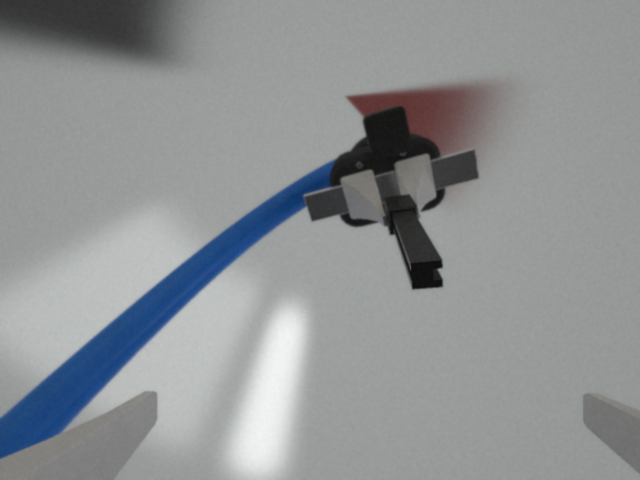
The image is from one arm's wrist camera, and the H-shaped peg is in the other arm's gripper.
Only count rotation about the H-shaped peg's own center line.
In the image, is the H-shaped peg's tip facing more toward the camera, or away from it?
Toward

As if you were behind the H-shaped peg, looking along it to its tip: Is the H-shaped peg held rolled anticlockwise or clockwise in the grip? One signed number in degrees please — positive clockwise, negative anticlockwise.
-8
